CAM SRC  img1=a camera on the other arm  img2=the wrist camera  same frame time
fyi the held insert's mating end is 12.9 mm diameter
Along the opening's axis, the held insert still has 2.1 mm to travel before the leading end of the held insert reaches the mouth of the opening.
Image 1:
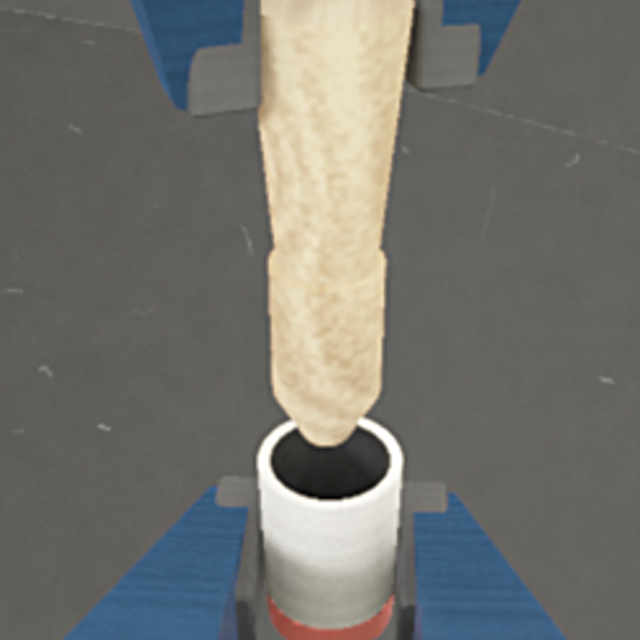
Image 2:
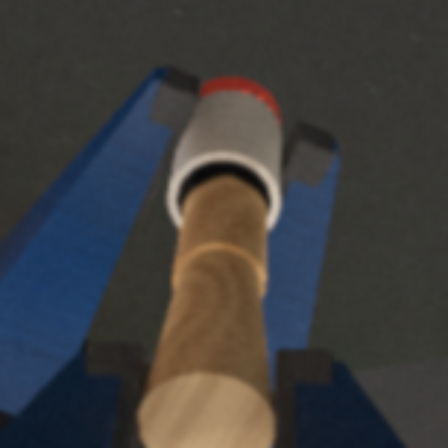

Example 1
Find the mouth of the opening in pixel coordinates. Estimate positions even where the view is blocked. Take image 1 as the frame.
(330, 458)
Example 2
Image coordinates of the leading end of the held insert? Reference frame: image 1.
(326, 430)
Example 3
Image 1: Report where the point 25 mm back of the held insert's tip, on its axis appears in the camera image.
(327, 258)
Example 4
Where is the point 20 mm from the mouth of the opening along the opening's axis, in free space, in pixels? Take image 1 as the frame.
(330, 326)
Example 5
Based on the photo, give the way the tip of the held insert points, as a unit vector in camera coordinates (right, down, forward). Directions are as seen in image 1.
[-0.03, 0.78, 0.63]
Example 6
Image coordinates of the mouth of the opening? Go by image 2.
(223, 201)
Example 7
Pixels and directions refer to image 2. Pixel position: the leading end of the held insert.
(227, 192)
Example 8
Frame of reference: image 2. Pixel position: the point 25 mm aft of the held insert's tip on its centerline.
(219, 283)
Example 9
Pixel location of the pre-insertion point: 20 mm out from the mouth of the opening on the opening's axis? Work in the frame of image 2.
(217, 272)
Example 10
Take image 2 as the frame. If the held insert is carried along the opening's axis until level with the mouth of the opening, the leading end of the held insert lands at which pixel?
(228, 185)
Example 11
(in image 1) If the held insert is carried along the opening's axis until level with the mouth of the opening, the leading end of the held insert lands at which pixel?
(326, 443)
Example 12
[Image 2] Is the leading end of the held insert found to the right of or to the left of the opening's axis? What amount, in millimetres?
0 mm
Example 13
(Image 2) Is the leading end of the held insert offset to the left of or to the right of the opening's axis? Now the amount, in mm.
0 mm
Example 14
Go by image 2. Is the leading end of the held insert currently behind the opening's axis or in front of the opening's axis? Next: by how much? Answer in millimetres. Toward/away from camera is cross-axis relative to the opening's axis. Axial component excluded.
3 mm in front
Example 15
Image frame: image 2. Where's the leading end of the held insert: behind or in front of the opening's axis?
In front
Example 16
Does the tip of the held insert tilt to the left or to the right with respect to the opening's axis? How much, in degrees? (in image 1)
0°
